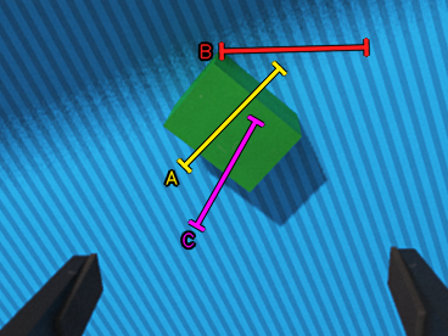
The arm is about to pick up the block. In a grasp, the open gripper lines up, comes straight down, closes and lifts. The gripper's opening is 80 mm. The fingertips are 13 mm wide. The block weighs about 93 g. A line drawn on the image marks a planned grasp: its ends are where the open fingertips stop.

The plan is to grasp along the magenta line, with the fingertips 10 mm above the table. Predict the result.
A finger hits the block on the way in.
